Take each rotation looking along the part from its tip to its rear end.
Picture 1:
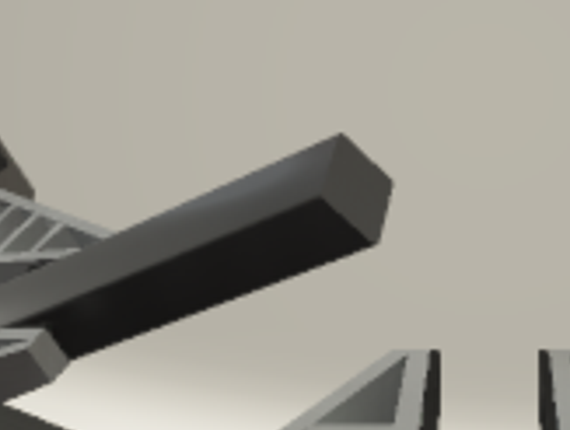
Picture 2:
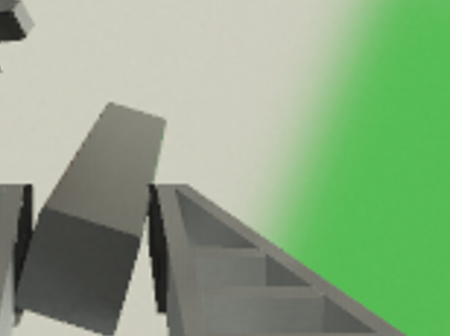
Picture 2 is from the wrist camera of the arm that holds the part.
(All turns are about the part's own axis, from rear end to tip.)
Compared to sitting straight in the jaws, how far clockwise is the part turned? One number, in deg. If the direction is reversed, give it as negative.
-16
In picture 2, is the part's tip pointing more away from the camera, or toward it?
Away
